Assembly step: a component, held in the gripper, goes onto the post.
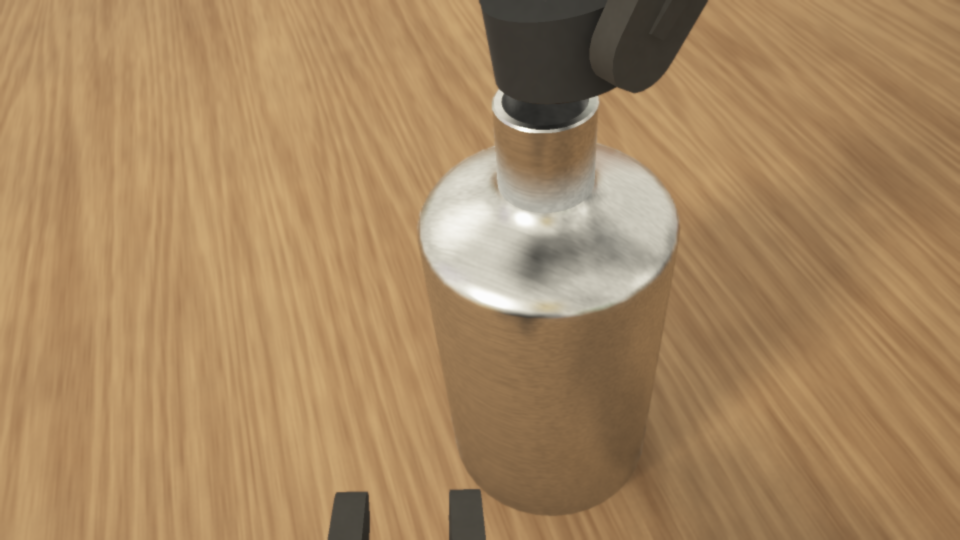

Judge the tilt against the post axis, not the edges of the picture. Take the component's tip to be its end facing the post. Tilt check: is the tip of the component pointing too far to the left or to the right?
right

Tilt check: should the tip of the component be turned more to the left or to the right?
left

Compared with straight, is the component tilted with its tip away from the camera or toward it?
It's tilted with its tip toward the camera.

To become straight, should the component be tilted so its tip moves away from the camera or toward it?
It should be tilted so its tip moves away from the camera.

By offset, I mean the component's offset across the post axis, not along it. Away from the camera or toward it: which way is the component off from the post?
toward

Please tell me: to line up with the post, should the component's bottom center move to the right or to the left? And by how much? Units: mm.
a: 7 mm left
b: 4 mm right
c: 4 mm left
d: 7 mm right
c

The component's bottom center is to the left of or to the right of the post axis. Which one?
right

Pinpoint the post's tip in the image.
(544, 99)

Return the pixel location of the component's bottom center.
(566, 67)

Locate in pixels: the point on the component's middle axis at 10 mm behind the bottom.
(559, 6)

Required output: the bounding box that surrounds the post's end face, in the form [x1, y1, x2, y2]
[492, 70, 598, 131]

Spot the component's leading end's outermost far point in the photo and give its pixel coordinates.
(566, 36)

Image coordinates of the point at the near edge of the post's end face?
(544, 131)

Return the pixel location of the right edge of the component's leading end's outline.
(641, 57)

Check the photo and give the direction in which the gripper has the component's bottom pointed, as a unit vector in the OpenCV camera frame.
[0.19, 0.74, 0.64]

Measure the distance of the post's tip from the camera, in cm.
12.8 cm

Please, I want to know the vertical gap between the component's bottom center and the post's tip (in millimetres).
8

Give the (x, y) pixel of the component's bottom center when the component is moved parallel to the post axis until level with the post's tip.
(566, 111)

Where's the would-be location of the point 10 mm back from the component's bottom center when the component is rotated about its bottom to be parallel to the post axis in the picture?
(567, 8)

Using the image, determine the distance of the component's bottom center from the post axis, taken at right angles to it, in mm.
5

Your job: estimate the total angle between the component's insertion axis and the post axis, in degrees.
9
